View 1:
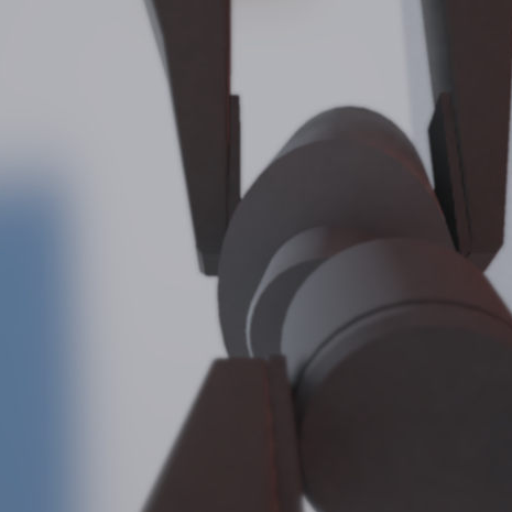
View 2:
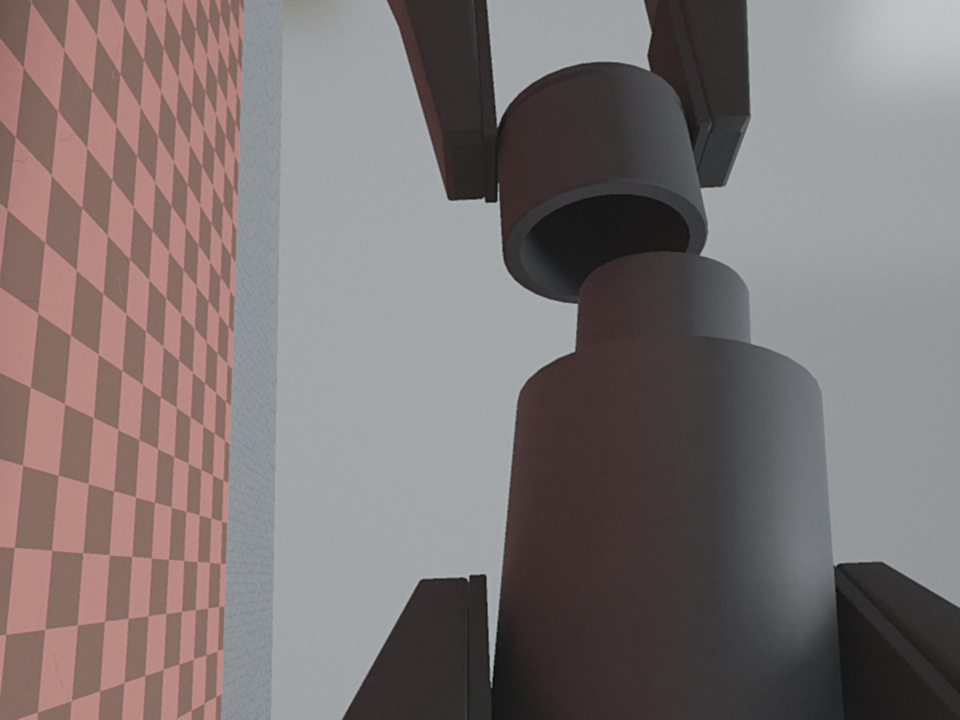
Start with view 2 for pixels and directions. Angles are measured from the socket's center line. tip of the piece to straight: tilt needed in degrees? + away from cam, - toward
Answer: +4°
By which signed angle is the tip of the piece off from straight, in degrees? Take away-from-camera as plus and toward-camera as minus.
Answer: -4°
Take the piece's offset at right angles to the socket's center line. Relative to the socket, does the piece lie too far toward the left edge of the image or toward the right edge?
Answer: It lies too far toward the right edge.
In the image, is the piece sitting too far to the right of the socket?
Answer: Yes
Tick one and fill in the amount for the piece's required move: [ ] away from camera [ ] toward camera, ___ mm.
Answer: Toward camera, 4.0 mm
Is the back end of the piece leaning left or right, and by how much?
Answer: Left, 9°
